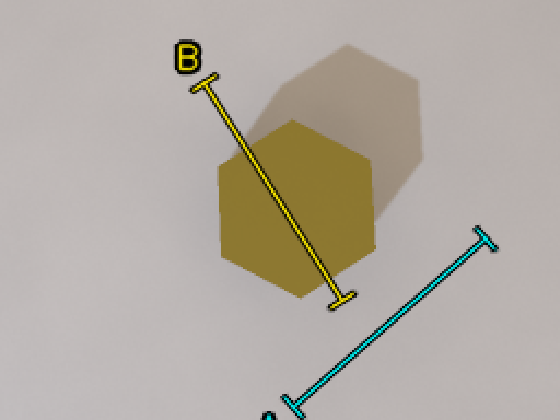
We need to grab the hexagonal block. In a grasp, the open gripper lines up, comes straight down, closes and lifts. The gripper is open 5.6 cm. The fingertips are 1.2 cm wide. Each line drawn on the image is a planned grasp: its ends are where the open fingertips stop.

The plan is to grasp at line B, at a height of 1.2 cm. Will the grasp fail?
No.
